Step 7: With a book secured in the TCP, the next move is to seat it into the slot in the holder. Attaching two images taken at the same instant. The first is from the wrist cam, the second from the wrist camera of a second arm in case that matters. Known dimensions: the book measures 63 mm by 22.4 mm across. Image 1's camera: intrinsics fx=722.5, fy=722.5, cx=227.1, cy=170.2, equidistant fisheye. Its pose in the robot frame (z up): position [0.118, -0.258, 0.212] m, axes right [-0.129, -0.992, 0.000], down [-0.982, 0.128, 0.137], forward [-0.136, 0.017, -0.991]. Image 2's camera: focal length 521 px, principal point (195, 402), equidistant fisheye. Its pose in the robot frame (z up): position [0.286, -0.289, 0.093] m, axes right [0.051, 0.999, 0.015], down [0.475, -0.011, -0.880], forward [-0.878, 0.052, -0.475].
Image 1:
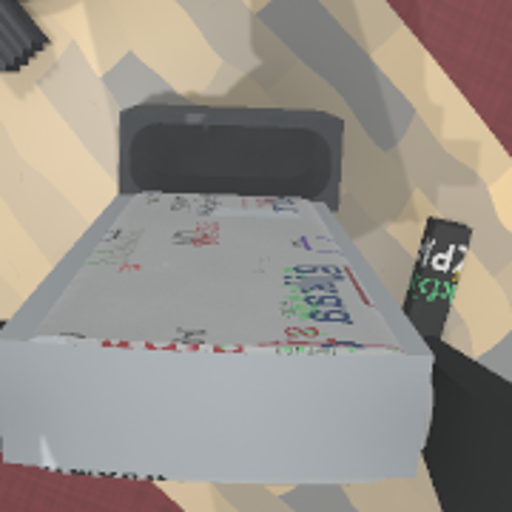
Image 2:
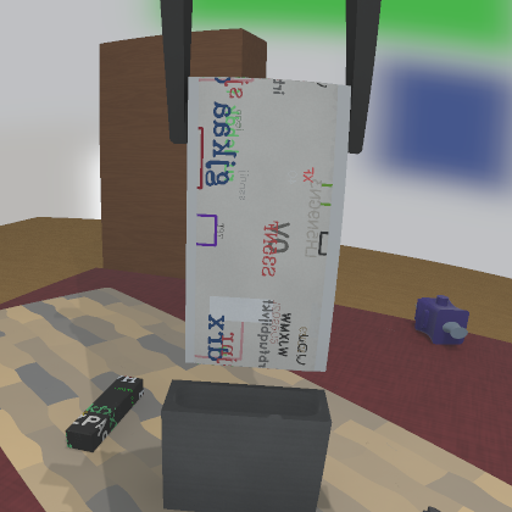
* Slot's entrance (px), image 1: (230, 162)
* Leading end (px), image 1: (221, 231)
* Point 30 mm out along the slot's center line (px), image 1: (230, 176)
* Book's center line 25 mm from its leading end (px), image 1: (220, 251)
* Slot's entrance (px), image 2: (247, 399)
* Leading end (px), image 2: (254, 357)
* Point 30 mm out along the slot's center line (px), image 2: (251, 334)
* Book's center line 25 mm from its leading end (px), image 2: (258, 305)
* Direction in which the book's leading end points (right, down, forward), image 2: [-0.02, 0.88, 0.48]
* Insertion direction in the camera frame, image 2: [-0.02, 0.88, 0.48]
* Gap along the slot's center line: 11.3 mm
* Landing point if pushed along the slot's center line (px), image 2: (253, 380)
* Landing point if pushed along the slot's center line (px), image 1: (221, 223)

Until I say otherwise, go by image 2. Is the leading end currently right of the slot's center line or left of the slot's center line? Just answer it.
Right

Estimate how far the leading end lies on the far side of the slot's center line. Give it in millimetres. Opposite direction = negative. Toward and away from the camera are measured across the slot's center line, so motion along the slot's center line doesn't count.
+19.7

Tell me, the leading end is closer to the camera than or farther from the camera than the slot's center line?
Farther

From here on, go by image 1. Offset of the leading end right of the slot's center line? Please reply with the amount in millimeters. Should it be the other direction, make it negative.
-2.8

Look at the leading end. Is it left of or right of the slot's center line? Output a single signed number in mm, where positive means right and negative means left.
-2.8
